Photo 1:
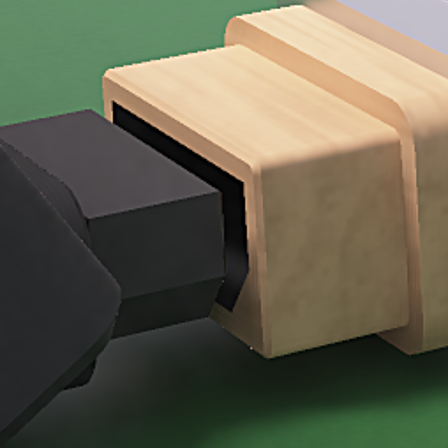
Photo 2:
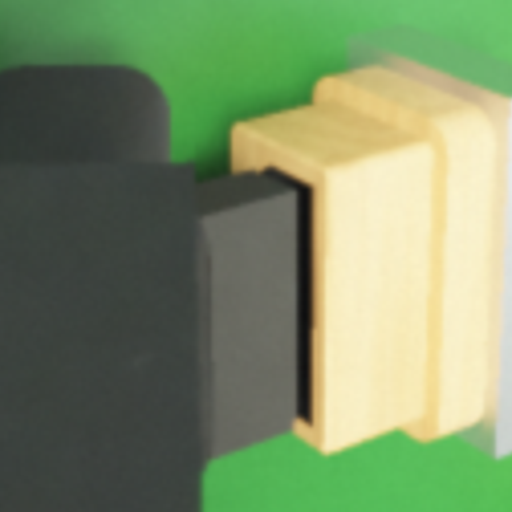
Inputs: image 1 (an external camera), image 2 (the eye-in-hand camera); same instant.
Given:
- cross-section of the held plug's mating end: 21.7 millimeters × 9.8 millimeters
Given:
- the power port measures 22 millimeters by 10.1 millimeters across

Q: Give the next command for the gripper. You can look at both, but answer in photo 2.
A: It's lined up and straight, so push it straight in.
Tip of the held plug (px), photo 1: [160, 215]
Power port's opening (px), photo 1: [179, 210]
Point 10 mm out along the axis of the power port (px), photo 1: [42, 239]
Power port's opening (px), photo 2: [277, 288]
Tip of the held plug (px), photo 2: [262, 291]
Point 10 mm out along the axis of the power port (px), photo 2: [178, 320]
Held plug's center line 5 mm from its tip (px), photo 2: [213, 307]
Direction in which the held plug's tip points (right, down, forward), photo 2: [0.83, -0.20, 0.53]
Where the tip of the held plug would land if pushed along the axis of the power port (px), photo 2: [276, 287]
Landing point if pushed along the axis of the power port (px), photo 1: [179, 211]
